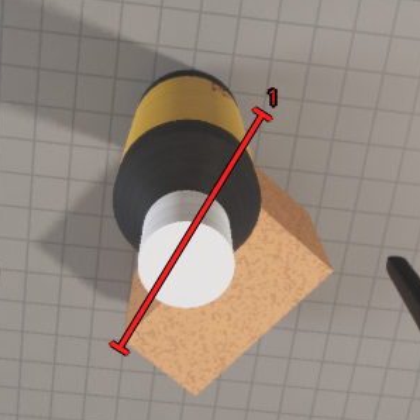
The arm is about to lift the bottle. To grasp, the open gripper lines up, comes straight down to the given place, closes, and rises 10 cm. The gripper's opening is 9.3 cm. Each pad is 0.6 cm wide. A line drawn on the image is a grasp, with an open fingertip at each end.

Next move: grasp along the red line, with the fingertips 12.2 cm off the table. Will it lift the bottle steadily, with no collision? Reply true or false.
true
